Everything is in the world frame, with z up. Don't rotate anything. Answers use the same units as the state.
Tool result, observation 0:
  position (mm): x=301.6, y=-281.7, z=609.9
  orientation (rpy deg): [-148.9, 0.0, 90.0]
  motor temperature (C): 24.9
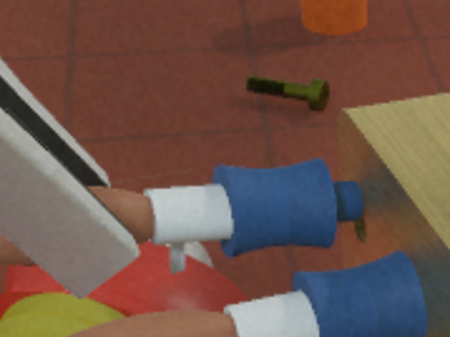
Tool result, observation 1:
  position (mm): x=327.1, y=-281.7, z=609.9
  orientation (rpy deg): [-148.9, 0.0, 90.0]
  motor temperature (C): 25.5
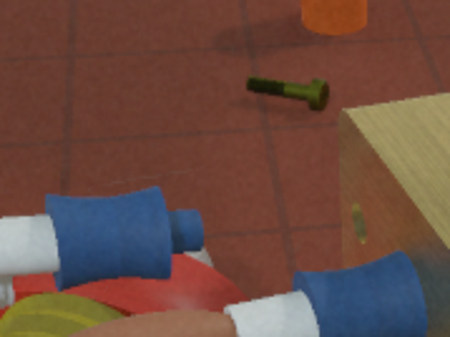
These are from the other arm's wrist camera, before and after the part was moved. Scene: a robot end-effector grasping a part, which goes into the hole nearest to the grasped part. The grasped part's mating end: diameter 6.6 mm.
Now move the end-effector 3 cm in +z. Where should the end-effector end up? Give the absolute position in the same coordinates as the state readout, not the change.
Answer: x=327.1, y=-281.7, z=639.9
